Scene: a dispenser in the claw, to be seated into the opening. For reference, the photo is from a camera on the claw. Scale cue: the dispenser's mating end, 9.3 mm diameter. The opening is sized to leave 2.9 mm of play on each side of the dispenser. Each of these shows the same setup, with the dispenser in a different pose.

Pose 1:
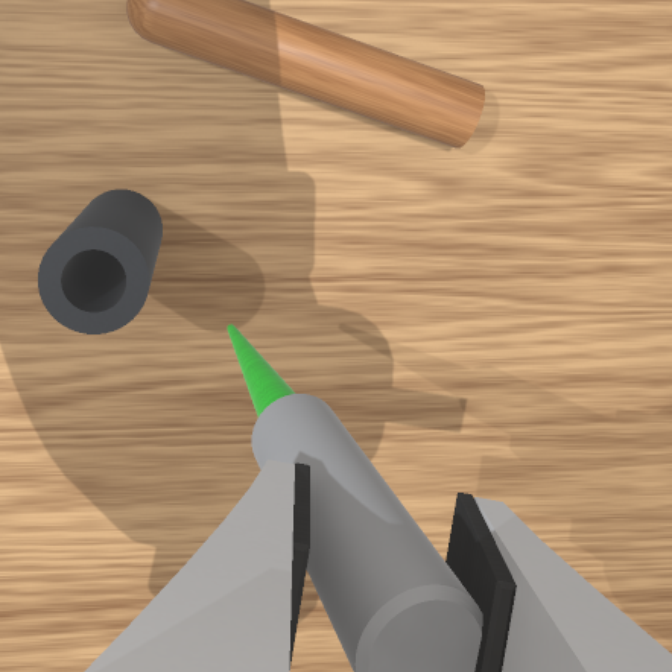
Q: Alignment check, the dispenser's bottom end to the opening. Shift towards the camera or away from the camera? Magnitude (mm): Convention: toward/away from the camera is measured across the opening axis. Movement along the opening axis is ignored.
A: Towards, 3.9 mm
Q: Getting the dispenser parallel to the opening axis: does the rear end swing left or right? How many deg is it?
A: Left, 9 degrees
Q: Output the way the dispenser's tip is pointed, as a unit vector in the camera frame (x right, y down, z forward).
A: [-0.23, -0.15, 0.96]
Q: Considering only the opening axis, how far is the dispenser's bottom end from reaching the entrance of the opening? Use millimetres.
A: 6.2 mm

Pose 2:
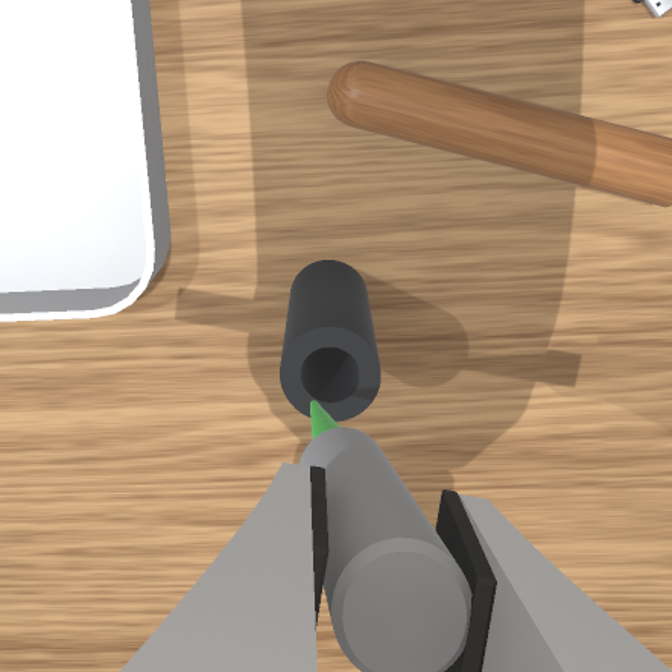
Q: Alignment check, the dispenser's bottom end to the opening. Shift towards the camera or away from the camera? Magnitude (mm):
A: Away, 0.1 mm
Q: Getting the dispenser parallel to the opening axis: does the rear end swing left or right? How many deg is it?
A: Left, 6 degrees
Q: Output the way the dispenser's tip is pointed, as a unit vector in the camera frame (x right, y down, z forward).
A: [-0.02, 0.07, 1.00]
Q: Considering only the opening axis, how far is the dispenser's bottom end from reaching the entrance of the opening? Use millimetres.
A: 17.2 mm

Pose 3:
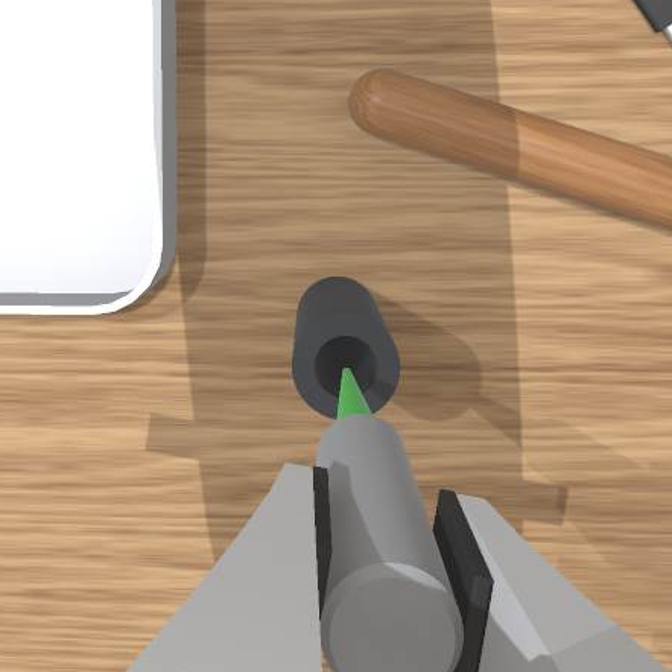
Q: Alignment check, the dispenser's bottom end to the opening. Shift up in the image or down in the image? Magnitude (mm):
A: 0.0 mm
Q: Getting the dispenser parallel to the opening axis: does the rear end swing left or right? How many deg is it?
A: 0 degrees
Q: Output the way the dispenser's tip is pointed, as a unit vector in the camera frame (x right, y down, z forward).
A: [0.06, -0.03, 1.00]
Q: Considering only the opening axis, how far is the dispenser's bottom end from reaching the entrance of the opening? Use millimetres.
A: Can't tell exactly from nearly end-on: probably 0 to 11 mm. A look from the side would help.

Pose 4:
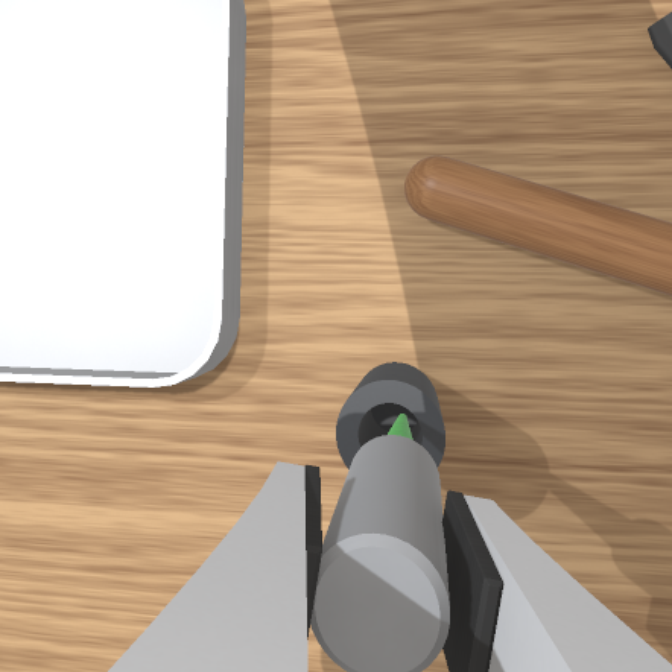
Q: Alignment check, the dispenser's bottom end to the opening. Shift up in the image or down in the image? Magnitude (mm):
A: Down, 4.9 mm
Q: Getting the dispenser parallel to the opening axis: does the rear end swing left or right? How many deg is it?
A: Right, 1 degree
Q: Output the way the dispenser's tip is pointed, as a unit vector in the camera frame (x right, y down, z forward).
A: [0.20, 0.09, 0.98]
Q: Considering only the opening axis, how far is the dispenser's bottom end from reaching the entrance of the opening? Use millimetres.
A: Can't tell exactly from nearly end-on: probably 0 to 13 mm. A look from the side would help.

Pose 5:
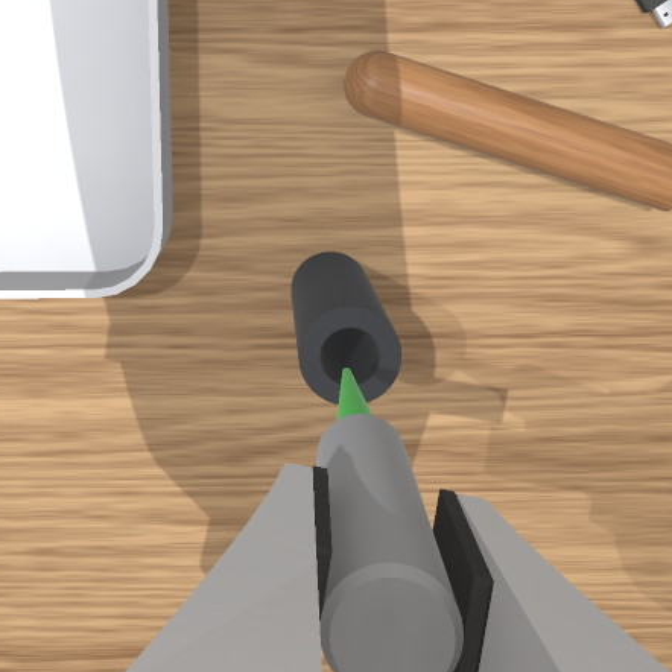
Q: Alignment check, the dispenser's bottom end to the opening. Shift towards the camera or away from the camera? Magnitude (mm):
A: Away, 1.6 mm
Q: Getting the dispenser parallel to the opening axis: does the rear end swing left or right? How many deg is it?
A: Right, 1 degree
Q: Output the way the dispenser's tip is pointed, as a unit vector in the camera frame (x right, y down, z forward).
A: [0.06, -0.03, 1.00]
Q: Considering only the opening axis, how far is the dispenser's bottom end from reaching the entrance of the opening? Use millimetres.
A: 12.8 mm

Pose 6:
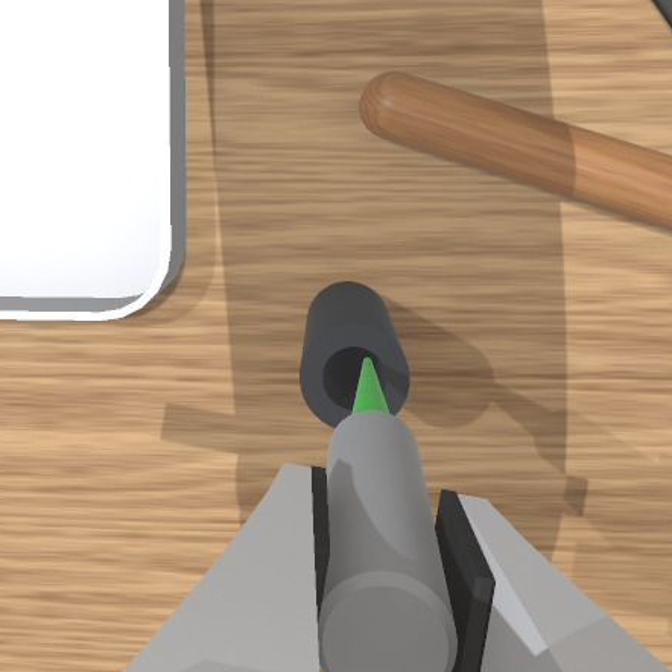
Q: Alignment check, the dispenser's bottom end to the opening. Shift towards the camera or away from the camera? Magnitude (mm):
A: Away, 4.0 mm
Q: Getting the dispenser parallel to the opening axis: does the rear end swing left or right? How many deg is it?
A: Right, 2 degrees
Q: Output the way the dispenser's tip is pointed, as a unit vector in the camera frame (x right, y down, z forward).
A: [0.12, -0.06, 0.99]
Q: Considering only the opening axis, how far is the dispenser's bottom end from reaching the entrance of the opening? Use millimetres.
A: 1.3 mm
